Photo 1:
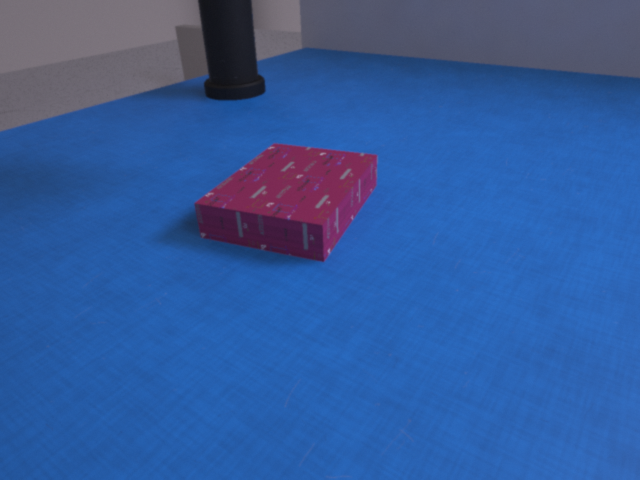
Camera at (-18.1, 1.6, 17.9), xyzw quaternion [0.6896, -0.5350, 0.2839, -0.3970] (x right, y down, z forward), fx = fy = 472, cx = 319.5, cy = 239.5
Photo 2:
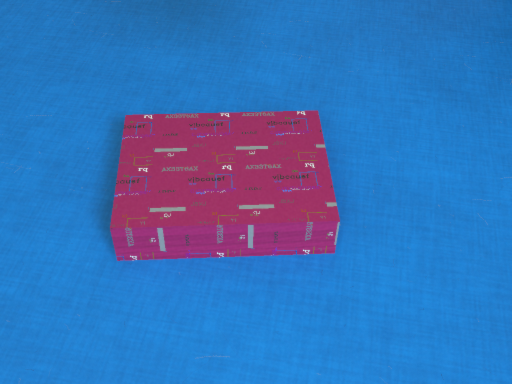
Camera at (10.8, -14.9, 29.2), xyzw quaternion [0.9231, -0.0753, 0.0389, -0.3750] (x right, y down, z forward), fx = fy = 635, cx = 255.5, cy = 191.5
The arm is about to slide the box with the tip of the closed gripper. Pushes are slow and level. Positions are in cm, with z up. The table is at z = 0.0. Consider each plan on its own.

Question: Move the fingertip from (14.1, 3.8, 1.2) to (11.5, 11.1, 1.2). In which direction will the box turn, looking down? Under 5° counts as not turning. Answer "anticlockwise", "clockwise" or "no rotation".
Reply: clockwise

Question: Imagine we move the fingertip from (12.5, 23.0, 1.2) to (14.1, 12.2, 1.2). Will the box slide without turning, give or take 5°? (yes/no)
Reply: yes

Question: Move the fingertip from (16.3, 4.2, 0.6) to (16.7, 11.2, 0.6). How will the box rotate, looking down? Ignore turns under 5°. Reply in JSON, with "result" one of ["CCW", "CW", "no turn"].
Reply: {"result": "CCW"}

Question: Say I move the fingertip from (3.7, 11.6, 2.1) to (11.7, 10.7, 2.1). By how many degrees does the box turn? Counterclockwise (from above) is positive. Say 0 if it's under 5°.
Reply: 12

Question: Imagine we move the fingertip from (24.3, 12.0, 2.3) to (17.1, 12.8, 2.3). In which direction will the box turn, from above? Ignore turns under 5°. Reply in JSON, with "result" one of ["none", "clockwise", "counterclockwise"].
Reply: {"result": "none"}
